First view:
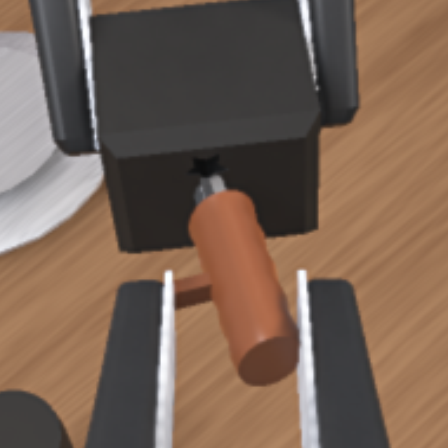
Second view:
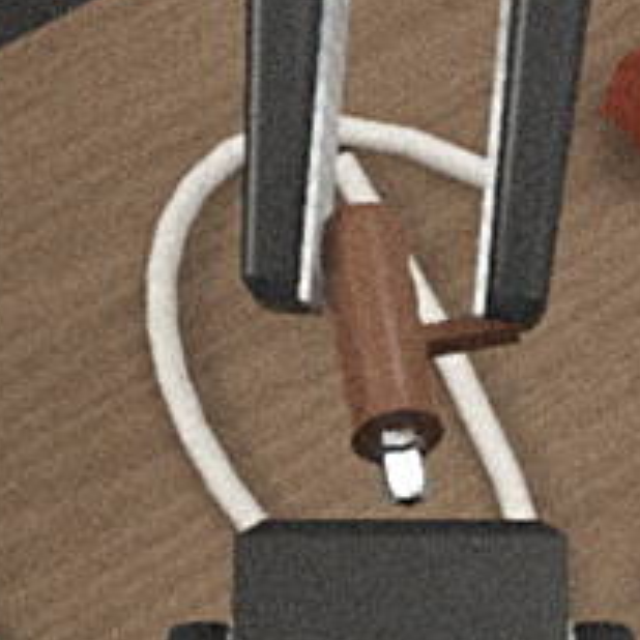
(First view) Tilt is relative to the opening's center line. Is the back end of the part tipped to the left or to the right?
right

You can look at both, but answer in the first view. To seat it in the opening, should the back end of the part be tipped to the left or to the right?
left

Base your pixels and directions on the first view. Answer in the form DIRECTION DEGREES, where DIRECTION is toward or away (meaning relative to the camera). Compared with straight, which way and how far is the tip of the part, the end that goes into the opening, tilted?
toward 3

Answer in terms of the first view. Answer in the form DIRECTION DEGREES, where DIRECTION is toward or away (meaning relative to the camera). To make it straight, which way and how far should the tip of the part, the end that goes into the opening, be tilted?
away 3
